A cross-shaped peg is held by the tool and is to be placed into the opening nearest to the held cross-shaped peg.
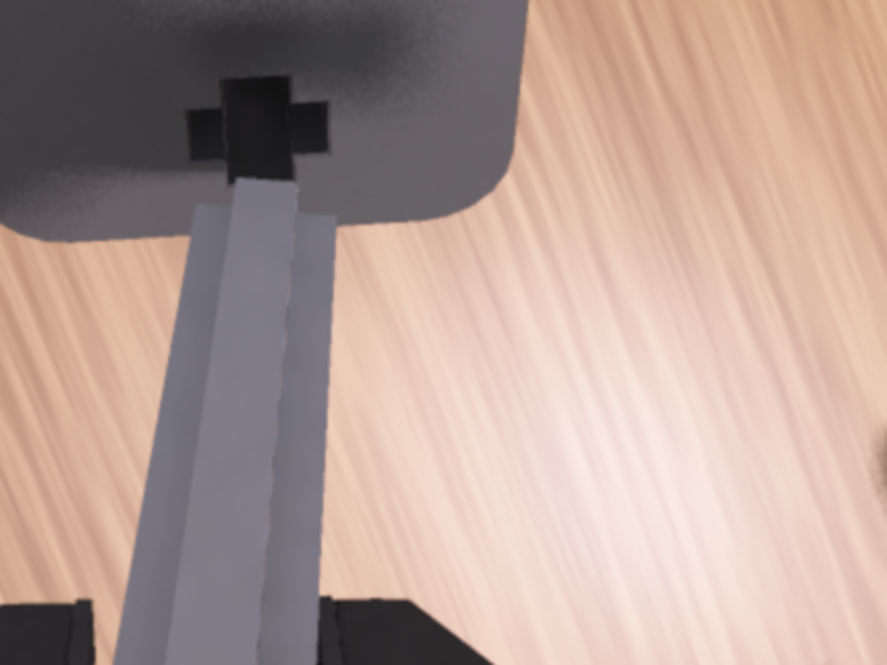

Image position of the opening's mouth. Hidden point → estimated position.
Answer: (257, 133)
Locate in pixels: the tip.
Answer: (265, 231)
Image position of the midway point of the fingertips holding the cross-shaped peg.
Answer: (204, 624)
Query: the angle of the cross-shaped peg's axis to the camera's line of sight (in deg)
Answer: 46°
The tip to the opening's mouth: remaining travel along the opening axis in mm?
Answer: 17.2 mm
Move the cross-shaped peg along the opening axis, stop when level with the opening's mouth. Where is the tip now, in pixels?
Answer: (257, 124)
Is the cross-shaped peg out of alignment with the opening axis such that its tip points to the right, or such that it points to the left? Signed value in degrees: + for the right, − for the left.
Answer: 8
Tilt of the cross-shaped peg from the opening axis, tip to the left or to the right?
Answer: Right
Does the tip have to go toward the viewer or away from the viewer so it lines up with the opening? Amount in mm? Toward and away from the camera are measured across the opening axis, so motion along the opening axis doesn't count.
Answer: Away, 1.3 mm
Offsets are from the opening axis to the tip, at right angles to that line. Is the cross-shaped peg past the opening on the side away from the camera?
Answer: No
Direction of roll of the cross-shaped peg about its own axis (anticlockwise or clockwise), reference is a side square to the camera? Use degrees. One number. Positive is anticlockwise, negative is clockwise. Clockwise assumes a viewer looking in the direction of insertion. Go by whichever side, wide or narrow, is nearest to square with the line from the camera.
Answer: 3
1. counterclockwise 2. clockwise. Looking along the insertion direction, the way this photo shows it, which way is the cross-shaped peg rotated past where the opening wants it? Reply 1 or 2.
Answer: 2
